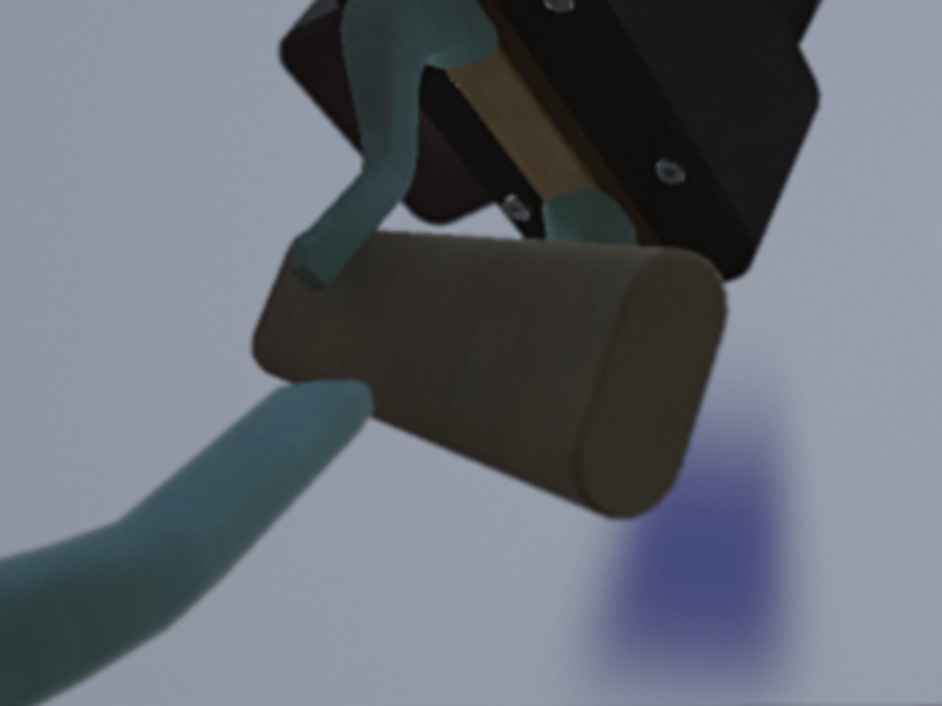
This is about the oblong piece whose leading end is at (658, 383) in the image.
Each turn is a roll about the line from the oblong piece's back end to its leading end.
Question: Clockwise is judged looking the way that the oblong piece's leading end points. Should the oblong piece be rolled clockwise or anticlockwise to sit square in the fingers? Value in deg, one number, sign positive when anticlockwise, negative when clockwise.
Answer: 27.5
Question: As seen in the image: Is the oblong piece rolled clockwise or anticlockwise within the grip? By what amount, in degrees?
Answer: Anticlockwise, 27.5 degrees
